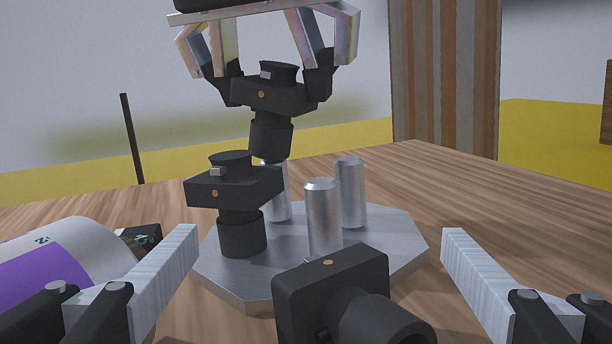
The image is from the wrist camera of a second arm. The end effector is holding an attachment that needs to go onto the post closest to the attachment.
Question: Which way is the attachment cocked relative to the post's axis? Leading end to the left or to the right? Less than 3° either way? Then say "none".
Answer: Left

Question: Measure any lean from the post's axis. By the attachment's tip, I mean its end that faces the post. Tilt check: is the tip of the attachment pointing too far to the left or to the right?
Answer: left

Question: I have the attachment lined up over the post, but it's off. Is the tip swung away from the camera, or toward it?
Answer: Away from the camera.

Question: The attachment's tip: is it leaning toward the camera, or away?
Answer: away

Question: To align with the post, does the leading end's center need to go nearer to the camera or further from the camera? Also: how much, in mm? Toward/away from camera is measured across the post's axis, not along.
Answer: Hard to tell from this view: somewhere between 8.0 mm nearer and 3.0 mm further. I'd look again from closer, or from another side.

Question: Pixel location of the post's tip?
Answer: (272, 157)

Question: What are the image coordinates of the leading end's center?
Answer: (268, 153)

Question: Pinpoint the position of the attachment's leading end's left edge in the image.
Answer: (247, 151)

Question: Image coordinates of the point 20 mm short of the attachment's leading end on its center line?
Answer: (273, 118)

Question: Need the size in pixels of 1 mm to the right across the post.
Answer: 1.8

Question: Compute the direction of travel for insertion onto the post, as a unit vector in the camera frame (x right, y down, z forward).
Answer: [0.09, 0.96, 0.26]

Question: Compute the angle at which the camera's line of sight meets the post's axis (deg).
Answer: 77

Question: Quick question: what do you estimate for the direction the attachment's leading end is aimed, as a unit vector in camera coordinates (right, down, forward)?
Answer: [-0.15, 0.92, 0.36]

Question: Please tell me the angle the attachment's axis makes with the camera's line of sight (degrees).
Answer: 71

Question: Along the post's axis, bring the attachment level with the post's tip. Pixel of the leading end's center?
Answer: (269, 158)

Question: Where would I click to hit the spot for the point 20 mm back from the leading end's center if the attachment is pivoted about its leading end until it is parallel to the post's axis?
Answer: (264, 117)
